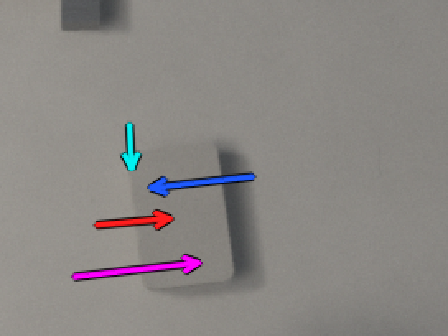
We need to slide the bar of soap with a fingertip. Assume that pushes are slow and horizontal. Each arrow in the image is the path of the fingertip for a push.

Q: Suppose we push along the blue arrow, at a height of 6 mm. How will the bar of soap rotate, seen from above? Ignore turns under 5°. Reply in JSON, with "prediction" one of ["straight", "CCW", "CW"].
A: {"prediction": "CCW"}
